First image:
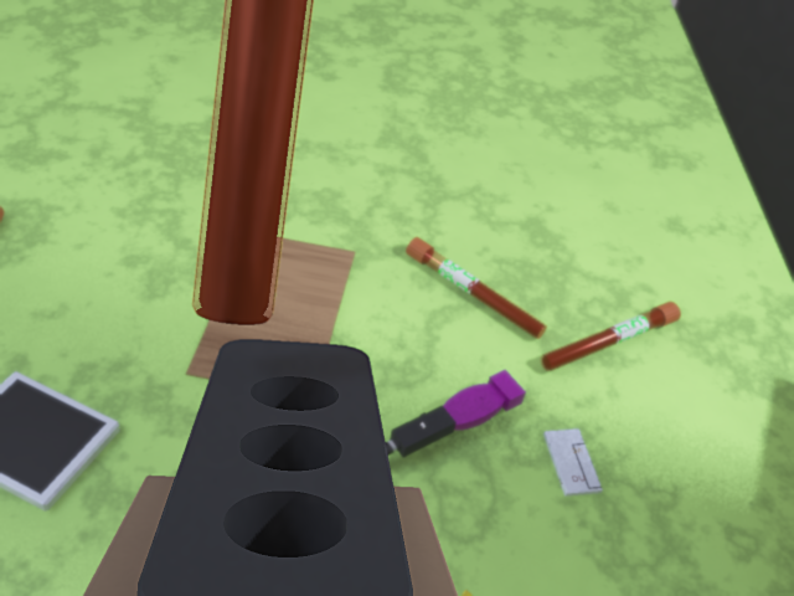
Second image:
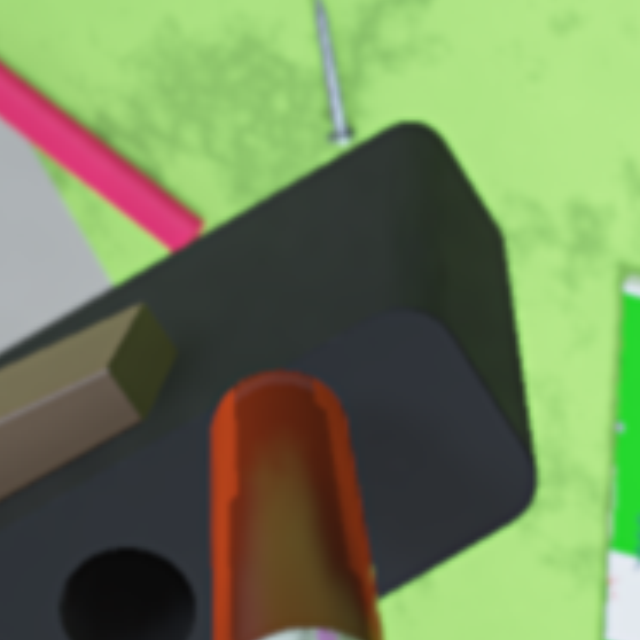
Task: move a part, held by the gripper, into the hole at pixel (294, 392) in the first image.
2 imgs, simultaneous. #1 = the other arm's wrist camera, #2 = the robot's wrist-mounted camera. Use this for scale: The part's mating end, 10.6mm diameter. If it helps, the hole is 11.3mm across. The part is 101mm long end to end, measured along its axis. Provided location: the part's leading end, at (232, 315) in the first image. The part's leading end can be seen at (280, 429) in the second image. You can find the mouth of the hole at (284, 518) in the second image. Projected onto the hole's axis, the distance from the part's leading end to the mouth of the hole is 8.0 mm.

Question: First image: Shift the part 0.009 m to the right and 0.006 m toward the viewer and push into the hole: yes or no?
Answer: No. Swing the part's back end 4° to the left and 4° toward the viewer, pivoting on its tip. Then make that move, and guide it straight in.
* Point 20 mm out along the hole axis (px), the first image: (306, 240)
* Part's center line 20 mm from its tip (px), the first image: (250, 163)
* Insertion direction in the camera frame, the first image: [-0.10, 0.96, 0.26]
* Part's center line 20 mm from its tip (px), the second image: (288, 523)
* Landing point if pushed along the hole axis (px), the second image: (286, 398)
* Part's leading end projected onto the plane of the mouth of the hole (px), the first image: (229, 372)
